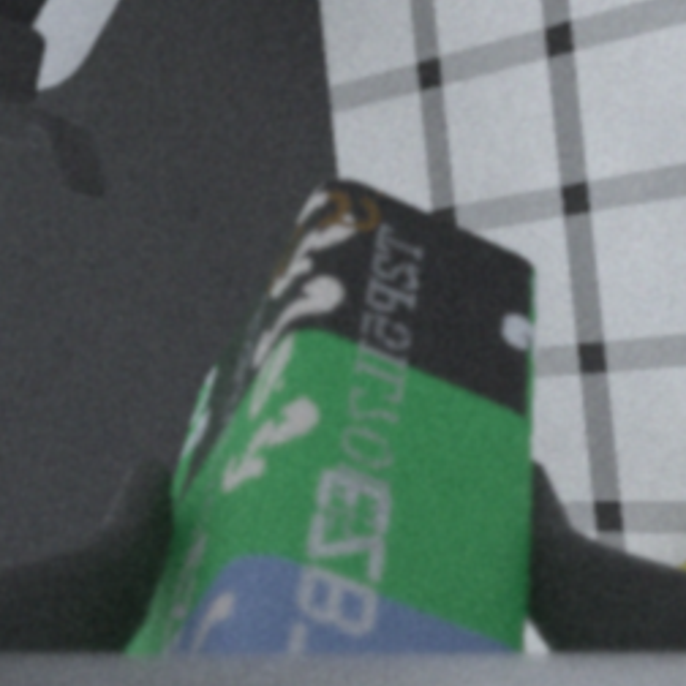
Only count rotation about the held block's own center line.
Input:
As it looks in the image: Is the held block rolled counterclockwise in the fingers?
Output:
no
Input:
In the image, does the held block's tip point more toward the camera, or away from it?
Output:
away
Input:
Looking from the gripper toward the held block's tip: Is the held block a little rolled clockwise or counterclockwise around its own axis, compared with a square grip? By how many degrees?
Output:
clockwise, 25°
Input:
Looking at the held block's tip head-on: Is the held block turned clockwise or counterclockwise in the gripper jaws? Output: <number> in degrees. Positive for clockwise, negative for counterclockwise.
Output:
-25
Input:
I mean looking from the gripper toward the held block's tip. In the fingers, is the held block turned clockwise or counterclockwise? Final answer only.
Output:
clockwise
